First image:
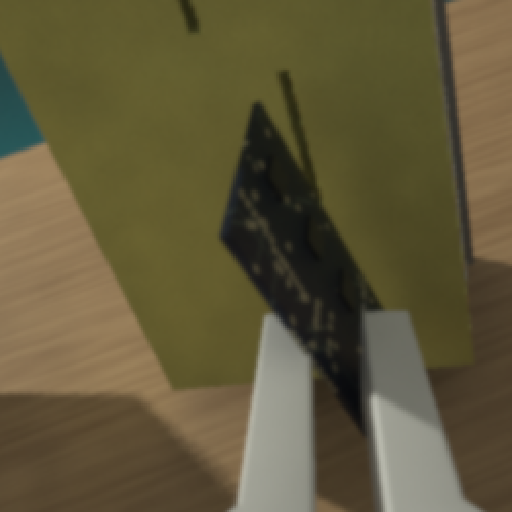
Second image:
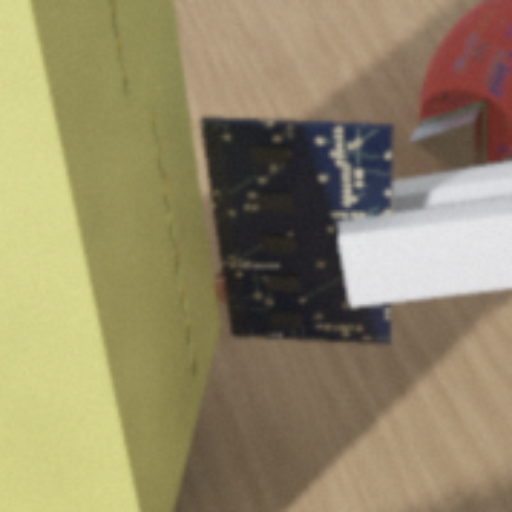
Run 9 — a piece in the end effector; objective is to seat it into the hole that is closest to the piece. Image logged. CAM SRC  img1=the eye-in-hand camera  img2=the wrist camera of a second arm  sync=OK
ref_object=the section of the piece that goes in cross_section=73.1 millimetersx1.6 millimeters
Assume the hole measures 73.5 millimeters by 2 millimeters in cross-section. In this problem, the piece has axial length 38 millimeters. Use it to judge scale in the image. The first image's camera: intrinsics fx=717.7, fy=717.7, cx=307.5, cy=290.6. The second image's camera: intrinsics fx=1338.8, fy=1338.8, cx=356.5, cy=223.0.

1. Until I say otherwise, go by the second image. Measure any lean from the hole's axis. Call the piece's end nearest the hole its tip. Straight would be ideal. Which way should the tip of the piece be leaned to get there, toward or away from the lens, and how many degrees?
Away from the lens, 2.6°
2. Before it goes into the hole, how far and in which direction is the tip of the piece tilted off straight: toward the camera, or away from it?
2.6° toward the camera
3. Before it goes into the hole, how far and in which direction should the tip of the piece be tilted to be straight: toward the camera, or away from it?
2.6° away from the camera
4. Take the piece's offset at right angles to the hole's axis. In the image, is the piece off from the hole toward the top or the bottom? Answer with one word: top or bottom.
top
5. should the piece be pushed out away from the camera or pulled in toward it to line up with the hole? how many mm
pulled in toward the camera, 3.4 mm
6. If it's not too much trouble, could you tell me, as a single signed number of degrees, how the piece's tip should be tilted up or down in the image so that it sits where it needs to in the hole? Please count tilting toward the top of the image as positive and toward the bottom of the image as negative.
-1.7°
